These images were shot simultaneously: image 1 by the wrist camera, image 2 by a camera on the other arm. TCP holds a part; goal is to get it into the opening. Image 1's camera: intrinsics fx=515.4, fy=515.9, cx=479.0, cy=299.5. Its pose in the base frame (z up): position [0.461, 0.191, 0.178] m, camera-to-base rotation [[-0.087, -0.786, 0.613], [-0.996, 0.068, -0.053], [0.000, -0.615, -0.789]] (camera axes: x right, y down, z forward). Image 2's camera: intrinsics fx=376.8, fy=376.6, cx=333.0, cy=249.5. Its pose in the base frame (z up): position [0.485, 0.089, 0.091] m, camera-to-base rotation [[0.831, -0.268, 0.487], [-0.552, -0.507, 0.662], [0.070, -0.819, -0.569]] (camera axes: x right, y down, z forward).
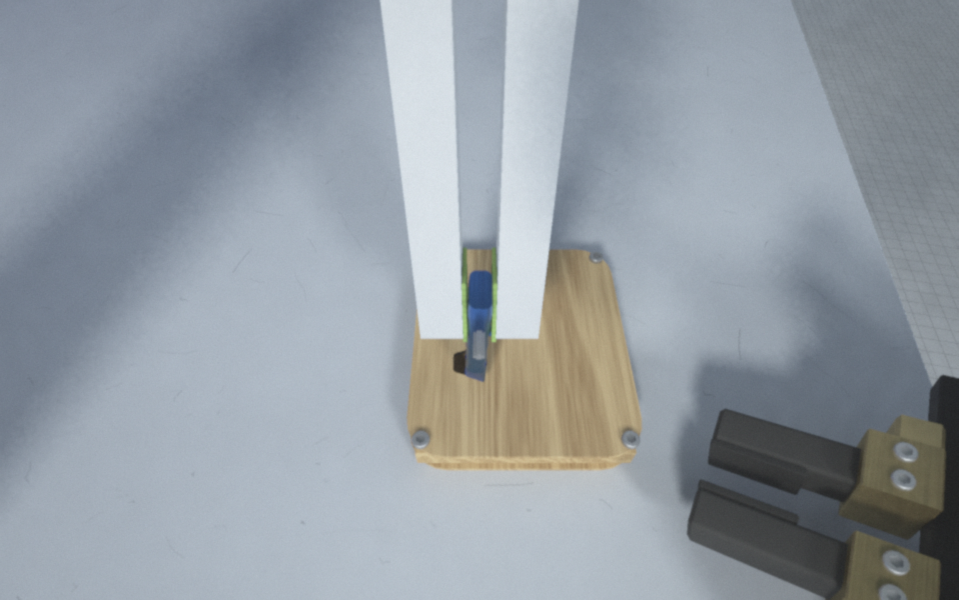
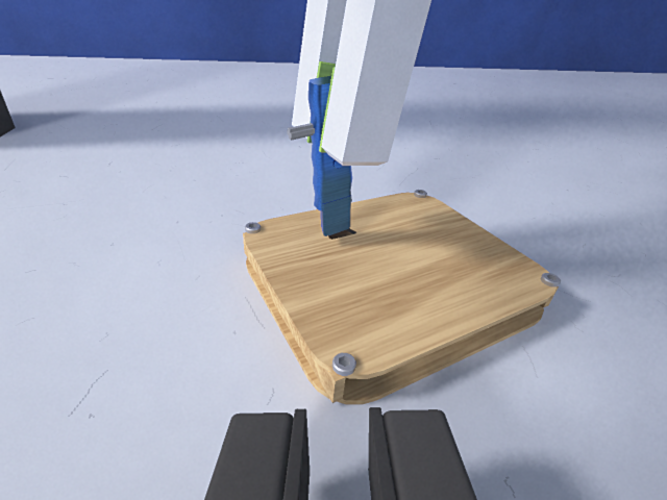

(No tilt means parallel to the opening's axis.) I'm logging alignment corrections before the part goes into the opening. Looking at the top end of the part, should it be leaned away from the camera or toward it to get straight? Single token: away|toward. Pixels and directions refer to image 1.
away
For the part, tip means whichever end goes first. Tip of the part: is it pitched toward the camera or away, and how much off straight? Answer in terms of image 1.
Away, 7°
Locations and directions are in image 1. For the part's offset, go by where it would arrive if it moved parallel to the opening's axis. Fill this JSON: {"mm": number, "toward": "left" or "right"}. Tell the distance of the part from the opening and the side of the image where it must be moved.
{"mm": 4.0, "toward": "left"}
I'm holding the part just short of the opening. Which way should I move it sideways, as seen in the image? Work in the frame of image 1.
Left.
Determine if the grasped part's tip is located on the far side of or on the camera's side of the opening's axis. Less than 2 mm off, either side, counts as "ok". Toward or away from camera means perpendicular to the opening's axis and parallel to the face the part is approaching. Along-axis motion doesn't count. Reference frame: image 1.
Camera's side
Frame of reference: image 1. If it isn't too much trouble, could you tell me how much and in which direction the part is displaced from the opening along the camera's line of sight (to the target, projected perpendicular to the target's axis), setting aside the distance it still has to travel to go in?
5.6 mm toward the camera
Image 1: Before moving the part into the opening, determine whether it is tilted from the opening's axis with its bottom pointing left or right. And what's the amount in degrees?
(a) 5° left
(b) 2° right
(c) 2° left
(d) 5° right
c
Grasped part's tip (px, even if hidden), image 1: [475, 367]
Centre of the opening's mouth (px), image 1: [463, 362]
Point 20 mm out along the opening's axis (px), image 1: [462, 331]
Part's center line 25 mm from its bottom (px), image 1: [477, 335]
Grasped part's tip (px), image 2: [333, 227]
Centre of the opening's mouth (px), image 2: [339, 231]
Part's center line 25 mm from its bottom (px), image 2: [332, 165]
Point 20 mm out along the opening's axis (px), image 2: [343, 184]
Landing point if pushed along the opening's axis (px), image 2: [332, 240]
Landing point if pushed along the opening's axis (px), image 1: [475, 375]
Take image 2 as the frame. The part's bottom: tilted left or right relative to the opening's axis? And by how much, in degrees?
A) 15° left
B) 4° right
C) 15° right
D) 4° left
B
